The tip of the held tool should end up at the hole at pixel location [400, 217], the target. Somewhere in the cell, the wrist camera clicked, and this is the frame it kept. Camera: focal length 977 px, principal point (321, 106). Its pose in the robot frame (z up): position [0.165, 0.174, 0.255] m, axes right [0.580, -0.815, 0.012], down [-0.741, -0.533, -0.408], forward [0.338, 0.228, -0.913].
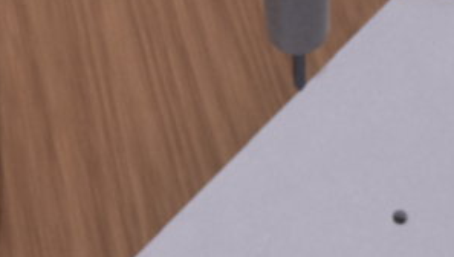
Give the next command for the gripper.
Shift the held tool 24 mm to the right and 18 mm toward the viewer. Then slide it straight in.
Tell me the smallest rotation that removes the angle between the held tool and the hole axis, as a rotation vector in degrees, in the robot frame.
[0, 1, 0]
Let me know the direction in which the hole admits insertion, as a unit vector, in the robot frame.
[0.00, 0.00, -1.00]
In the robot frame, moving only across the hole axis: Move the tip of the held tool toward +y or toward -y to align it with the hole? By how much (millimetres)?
-y, 29 mm
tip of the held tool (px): (300, 91)
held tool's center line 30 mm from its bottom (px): (297, 20)
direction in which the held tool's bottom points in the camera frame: [0.00, 0.40, 0.92]
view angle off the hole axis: 18.3°
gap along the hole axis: 20 mm
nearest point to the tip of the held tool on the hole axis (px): (408, 186)
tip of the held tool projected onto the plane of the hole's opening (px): (301, 128)
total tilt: 0.8°
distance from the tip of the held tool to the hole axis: 30 mm
